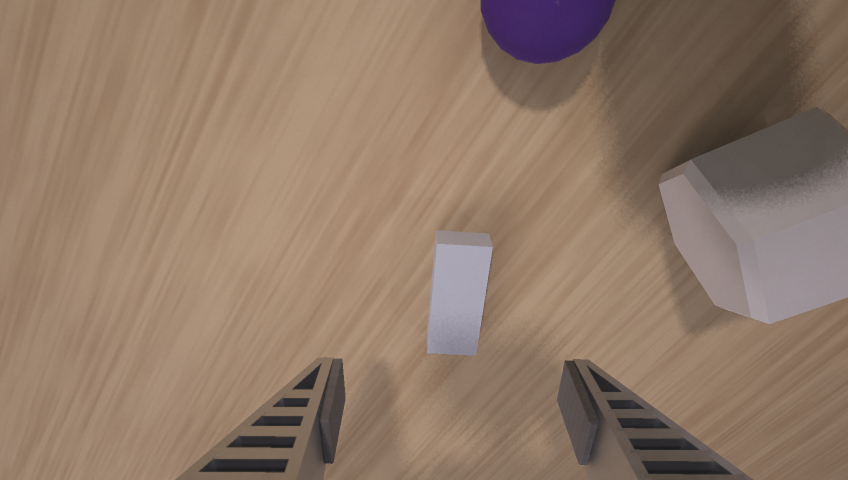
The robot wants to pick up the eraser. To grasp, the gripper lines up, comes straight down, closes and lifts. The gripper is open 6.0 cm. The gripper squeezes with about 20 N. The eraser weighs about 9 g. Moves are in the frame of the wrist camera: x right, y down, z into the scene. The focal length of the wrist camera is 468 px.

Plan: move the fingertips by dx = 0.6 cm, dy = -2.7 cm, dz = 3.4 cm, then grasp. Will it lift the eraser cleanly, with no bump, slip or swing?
No
